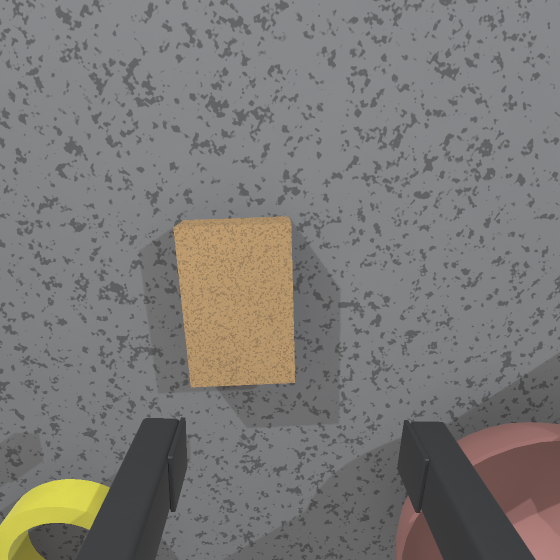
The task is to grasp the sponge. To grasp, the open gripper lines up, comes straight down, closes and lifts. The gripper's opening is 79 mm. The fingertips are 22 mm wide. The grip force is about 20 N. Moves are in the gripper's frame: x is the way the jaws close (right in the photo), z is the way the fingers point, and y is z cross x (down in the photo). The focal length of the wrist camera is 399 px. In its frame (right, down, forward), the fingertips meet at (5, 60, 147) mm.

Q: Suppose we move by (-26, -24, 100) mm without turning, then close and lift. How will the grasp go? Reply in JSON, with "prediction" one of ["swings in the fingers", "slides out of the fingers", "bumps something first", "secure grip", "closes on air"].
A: {"prediction": "secure grip"}
